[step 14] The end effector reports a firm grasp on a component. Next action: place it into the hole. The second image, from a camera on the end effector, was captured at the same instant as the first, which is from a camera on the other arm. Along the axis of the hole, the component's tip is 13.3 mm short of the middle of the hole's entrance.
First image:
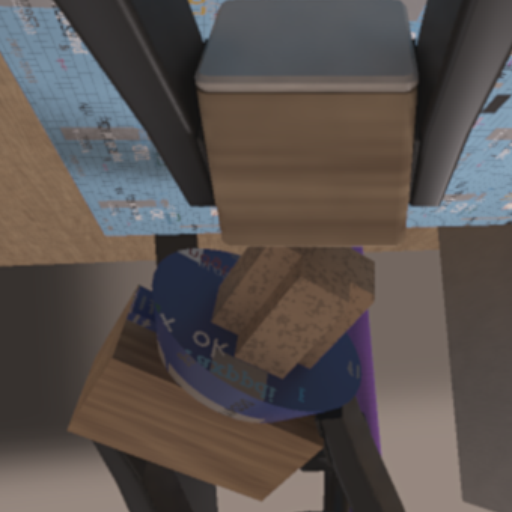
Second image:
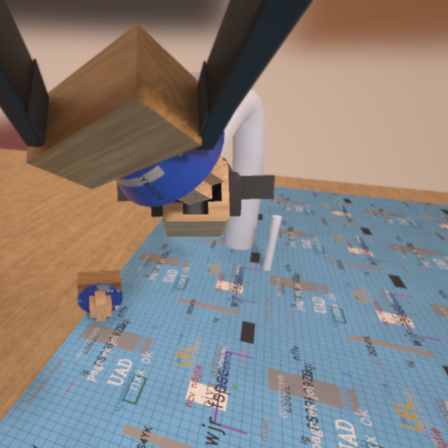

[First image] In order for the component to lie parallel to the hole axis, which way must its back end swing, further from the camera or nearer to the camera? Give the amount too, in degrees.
3 deg nearer

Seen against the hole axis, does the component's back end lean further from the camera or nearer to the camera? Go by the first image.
Further

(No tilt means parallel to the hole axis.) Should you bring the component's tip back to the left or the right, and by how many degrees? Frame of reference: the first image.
The left, 34°

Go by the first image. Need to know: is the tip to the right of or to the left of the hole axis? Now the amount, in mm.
2 mm right

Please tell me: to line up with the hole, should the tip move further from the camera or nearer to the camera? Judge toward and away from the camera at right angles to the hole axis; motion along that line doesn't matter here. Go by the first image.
Further

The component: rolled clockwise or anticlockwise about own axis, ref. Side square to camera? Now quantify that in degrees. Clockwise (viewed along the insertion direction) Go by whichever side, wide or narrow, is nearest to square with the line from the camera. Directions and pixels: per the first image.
21 deg clockwise

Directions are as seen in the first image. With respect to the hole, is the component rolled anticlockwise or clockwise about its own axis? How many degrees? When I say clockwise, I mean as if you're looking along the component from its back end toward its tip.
1 deg anticlockwise
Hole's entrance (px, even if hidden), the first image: (316, 195)
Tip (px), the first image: (328, 251)
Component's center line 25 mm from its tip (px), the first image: (271, 320)
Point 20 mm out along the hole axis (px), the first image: (319, 273)
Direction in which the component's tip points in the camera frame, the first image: [0.56, -0.55, -0.62]
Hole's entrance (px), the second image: (195, 190)
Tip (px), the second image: (200, 177)
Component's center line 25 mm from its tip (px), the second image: (170, 159)
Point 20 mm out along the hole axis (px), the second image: (196, 173)
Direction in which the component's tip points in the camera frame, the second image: [0.69, 0.21, 0.70]
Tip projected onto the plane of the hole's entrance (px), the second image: (199, 188)
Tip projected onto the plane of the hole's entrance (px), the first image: (326, 198)

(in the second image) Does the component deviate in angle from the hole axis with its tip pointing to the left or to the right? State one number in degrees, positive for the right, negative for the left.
34

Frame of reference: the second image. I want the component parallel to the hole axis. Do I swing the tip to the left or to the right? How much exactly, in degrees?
34 deg left
